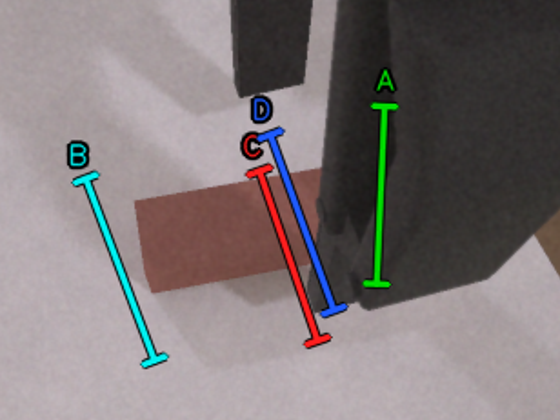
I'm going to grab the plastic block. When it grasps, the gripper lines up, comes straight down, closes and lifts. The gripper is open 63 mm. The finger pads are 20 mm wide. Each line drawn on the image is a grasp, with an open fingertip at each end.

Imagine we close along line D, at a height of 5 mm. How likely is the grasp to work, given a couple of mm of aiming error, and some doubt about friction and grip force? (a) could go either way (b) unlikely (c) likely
c
